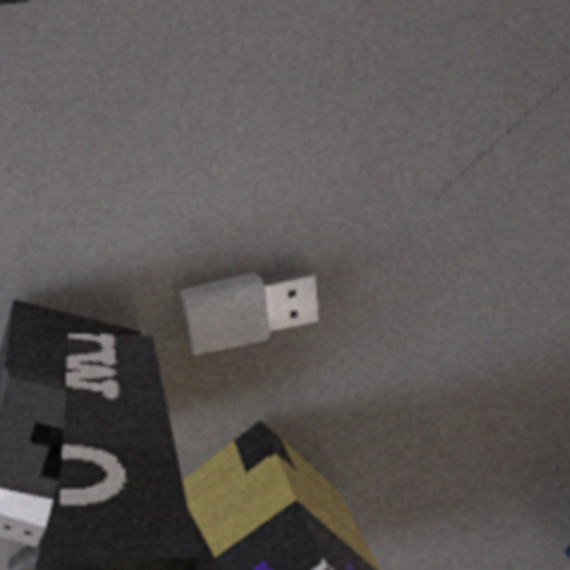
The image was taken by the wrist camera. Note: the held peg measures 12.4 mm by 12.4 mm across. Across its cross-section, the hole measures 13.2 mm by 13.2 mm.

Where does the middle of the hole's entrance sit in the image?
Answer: (58, 454)
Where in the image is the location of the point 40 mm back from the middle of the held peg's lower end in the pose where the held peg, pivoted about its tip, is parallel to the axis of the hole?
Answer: (133, 554)
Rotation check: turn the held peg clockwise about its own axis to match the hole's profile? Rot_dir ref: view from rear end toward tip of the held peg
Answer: yes
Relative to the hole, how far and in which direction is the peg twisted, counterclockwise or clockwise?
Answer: It's twisted 15° counterclockwise.
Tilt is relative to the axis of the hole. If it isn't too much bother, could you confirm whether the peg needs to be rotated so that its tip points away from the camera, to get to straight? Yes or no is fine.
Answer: No
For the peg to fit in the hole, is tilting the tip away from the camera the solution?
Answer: No
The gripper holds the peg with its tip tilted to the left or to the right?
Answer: The tip is tilted to the right.
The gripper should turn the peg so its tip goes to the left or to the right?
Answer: So the tip goes to the left.
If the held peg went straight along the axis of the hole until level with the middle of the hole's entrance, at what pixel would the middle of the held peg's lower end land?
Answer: (98, 293)
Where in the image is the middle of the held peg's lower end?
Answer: (108, 372)
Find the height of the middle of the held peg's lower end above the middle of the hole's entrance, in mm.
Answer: 31.4 mm
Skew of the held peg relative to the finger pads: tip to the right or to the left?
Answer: right
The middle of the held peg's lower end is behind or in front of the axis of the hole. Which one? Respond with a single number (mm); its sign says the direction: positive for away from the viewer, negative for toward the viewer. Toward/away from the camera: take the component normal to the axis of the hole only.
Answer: -36.6
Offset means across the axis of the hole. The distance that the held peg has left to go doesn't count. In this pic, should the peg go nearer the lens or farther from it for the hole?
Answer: Farther
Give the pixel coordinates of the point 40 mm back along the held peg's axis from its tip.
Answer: (120, 542)
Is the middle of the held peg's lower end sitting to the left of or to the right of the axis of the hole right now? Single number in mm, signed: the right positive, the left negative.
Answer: 9.8
